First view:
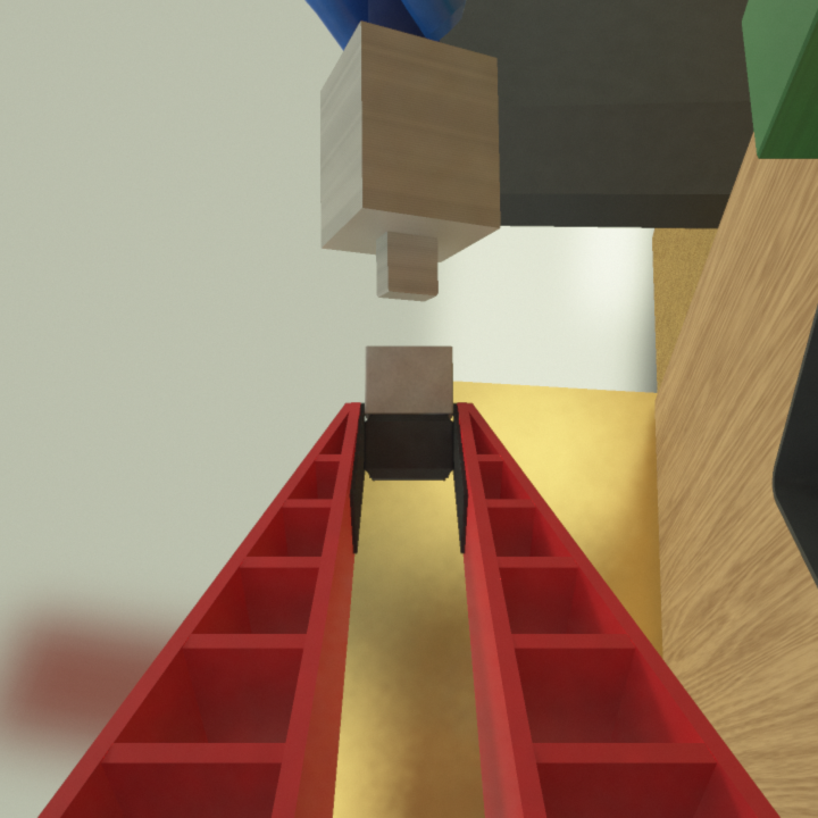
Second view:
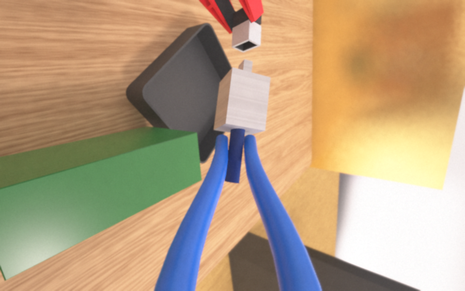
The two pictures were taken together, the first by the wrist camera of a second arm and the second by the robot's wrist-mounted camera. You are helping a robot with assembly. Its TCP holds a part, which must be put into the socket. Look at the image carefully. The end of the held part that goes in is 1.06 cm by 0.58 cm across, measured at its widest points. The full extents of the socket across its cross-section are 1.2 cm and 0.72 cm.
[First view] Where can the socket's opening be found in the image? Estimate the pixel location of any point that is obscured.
(408, 353)

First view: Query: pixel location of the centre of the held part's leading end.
(407, 296)

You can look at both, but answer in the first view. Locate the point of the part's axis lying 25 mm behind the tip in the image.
(406, 170)

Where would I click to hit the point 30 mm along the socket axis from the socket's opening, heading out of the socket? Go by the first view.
(408, 206)

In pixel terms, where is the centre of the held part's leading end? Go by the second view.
(245, 63)

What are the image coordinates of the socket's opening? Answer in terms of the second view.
(245, 46)

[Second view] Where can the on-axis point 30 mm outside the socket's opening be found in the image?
(243, 91)

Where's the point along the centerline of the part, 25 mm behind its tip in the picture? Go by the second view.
(241, 100)

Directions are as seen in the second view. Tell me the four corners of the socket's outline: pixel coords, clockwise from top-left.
(235, 47), (248, 41), (256, 45), (243, 50)

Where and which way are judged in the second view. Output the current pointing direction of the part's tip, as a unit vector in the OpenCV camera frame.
[0.11, -0.99, 0.11]

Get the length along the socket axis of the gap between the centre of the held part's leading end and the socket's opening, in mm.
11

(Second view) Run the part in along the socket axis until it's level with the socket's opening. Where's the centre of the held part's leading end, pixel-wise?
(246, 46)

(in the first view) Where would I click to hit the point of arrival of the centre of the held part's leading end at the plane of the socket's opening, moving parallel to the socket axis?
(407, 353)

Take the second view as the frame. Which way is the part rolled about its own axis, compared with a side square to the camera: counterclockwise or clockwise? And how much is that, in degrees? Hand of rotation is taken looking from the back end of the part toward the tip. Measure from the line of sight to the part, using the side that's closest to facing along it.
Can't tell exactly from this view: probably between 40 degrees clockwise and 10 degrees clockwise. A closer look or another angle would help.

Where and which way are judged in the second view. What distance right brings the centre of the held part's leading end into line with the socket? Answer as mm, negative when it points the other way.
0

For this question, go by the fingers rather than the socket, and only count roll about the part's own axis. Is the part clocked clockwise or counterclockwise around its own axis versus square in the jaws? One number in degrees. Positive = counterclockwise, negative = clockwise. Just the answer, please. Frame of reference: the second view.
-19

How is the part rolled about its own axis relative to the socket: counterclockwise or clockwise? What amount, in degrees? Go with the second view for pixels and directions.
24 degrees counterclockwise

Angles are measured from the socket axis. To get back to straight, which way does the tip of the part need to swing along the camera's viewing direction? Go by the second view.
Toward the camera

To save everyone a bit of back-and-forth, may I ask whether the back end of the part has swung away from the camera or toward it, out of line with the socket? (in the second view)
Toward

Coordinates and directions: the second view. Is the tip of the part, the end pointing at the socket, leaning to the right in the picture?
Yes

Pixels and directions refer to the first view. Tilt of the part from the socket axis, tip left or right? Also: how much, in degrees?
1 degree right

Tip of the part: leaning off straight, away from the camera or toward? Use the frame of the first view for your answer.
Away
